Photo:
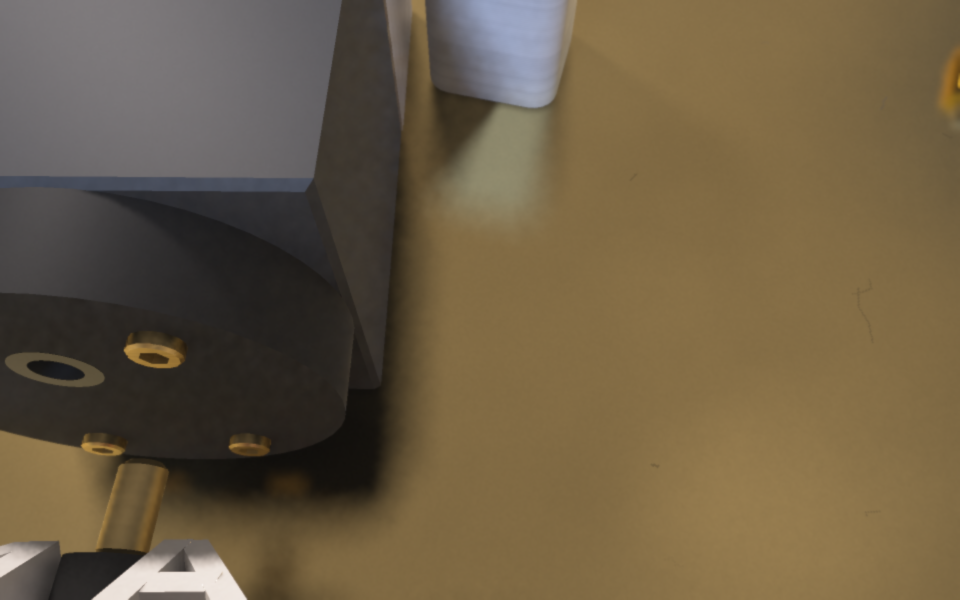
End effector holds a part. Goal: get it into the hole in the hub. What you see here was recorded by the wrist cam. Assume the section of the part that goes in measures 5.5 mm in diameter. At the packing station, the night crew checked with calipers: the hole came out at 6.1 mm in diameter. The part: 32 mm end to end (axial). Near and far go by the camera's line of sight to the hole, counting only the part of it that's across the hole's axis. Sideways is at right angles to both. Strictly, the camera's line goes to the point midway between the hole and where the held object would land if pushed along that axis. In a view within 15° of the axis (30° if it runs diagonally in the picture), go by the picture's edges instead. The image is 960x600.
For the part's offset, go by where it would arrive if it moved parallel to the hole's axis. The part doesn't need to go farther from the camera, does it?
No, it doesn't.
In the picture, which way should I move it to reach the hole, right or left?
left
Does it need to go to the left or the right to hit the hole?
left
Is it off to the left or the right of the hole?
right
